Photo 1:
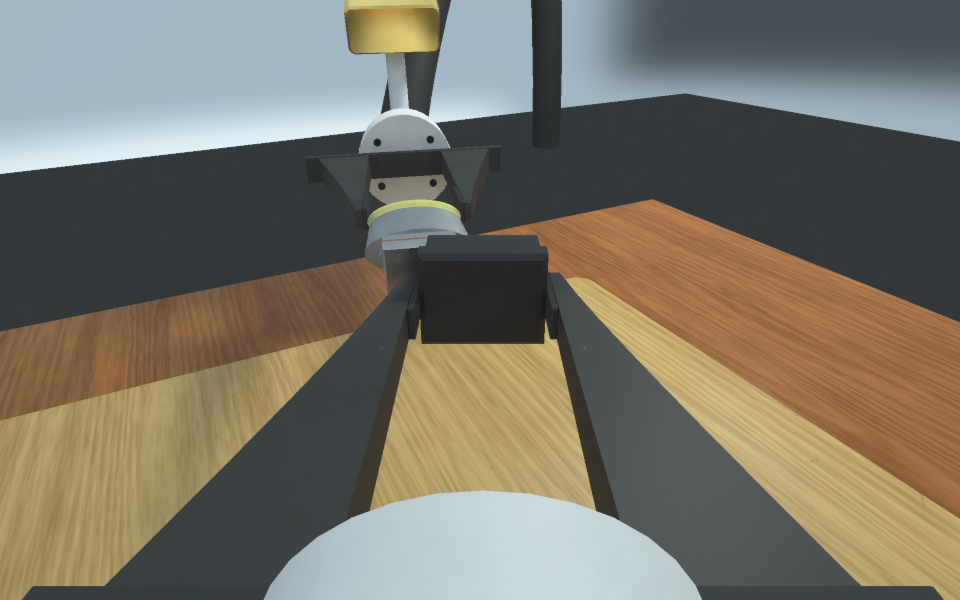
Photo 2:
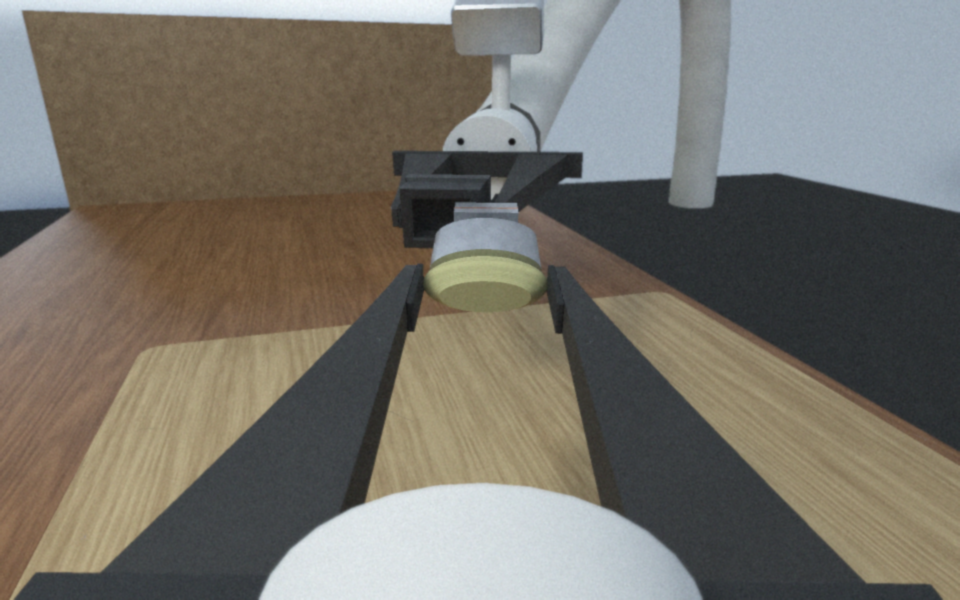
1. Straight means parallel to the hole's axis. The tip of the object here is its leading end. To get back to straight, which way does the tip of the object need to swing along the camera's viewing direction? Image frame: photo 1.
Away from the camera
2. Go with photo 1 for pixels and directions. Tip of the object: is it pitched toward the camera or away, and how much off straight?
Toward, 2°
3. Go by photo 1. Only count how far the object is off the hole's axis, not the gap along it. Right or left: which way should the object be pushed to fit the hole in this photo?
It should be pushed to the right.
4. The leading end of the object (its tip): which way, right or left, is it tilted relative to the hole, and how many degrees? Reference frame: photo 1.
Right, 8°
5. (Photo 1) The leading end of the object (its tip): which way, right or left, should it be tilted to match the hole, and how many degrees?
Left, 8°
